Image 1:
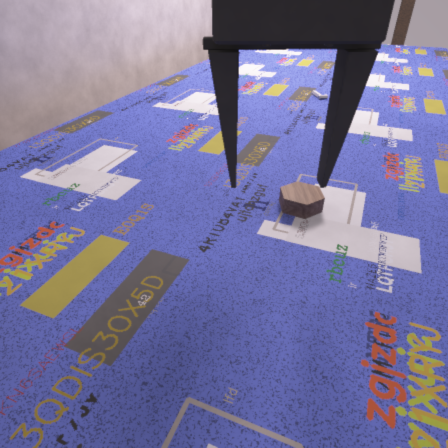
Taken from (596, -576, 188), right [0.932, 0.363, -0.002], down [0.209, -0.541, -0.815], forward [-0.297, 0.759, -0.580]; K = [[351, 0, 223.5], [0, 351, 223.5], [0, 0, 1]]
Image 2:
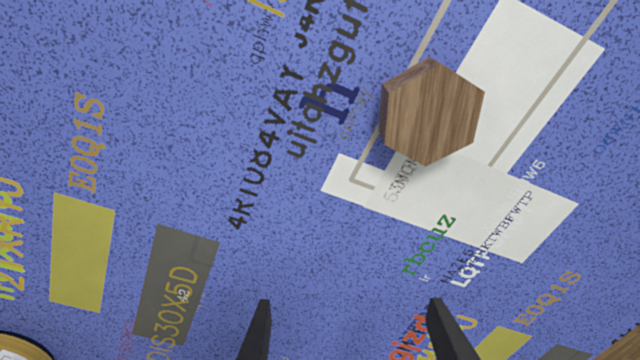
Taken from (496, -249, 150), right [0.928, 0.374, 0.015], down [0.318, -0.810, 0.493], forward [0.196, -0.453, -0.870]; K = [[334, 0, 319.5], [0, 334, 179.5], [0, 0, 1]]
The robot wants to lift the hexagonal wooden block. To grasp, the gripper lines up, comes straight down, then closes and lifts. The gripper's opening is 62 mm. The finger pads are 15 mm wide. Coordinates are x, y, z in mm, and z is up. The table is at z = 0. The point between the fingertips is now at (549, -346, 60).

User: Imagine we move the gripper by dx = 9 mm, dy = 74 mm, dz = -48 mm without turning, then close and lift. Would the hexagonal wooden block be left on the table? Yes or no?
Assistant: No

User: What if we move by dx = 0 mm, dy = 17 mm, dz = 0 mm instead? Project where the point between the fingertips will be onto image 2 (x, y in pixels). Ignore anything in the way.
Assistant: (368, 280)

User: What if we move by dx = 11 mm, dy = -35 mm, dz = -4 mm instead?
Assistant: (338, 357)

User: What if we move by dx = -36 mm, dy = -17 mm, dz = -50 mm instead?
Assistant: (264, 235)

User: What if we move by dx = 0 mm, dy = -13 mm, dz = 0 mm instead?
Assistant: (336, 329)

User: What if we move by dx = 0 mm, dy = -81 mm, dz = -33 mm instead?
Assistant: (287, 350)

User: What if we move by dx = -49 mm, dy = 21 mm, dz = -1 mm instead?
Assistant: (243, 232)
